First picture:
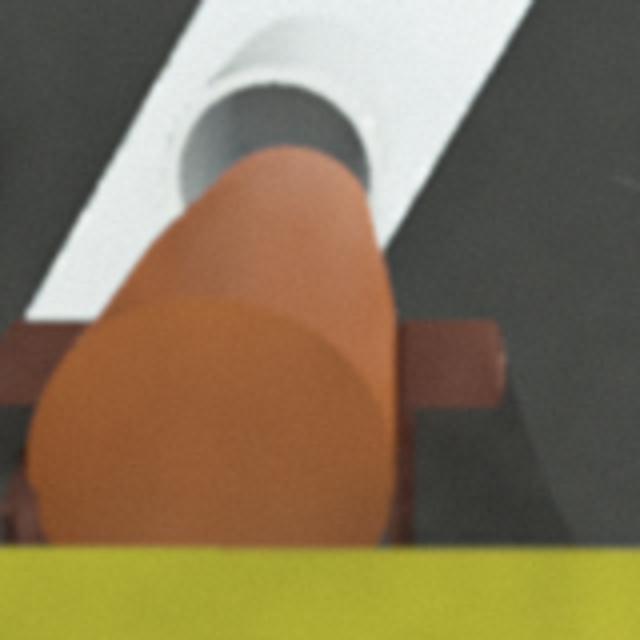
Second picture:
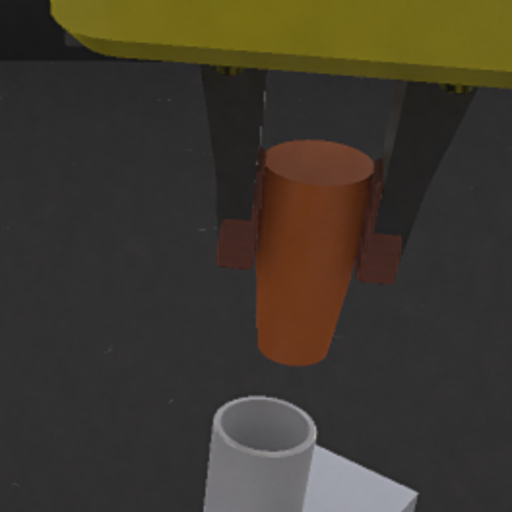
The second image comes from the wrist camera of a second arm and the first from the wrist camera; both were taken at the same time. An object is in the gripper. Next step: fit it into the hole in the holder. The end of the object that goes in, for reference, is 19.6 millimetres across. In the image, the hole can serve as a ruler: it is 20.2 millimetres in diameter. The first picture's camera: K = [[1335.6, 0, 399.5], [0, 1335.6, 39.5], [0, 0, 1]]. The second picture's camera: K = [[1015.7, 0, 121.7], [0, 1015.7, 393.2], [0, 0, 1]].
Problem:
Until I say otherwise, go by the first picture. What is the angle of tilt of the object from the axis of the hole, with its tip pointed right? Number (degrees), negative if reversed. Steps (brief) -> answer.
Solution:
Tip at (289, 229)
30 mm back along its center line: (240, 378)
If it were straight, that would be at (246, 356)
The difference has a component of 6.0 px left
At about 15.32 px/mm, that's 6.0 / 15.32 = 0.4 mm
Its tail end leans asin(0.4 / 30) = 1° that way, so its tip points right
Final answer: 1
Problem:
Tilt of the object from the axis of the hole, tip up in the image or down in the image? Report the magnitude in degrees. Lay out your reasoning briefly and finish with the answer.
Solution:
Tip at (289, 229)
30 mm back along its center line: (240, 378)
If it were straight, that would be at (246, 356)
The difference has a component of 22.6 px down in the image
At about 14.7 px/mm, that's 22.6 / 14.7 = 1.5 mm
Its tail end leans asin(1.5 / 30) = 3° that way, so its tip points up in the image
Final answer: up, 3°
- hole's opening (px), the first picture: (274, 177)
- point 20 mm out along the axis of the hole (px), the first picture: (251, 230)
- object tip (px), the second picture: (292, 346)
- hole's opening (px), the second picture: (265, 424)
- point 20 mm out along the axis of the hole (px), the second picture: (275, 349)
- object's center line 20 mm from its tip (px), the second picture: (304, 264)
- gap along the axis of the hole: 21.0 mm
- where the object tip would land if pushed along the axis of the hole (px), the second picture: (280, 425)
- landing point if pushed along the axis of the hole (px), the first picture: (307, 173)
